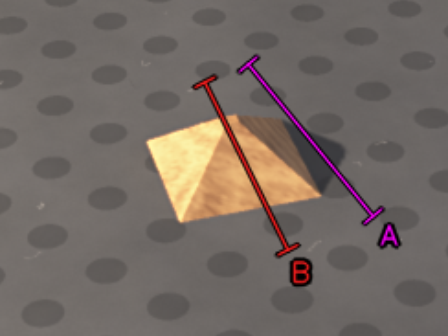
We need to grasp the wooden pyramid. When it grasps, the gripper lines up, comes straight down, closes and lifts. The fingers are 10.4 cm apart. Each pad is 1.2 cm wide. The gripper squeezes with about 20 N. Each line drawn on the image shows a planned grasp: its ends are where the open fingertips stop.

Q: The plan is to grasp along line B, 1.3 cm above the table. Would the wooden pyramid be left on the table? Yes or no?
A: Yes
